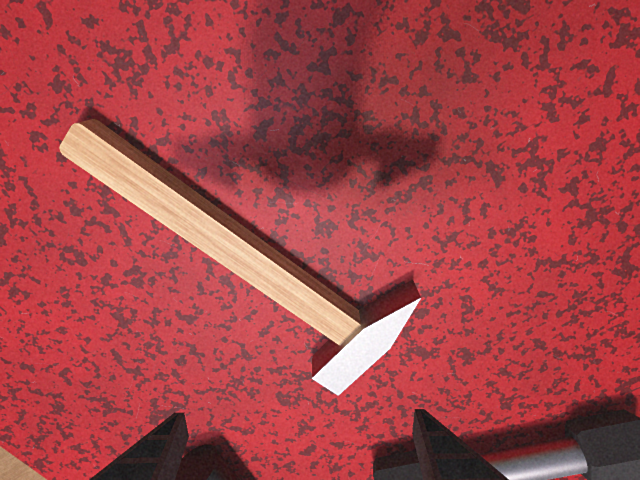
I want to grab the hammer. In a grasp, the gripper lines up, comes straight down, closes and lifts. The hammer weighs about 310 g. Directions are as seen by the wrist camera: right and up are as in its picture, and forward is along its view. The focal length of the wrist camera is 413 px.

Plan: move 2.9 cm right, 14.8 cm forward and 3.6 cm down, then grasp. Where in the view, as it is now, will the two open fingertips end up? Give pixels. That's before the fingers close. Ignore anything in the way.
(297, 380) and (407, 379)

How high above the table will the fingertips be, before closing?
0.8 cm

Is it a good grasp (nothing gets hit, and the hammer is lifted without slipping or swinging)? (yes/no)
no
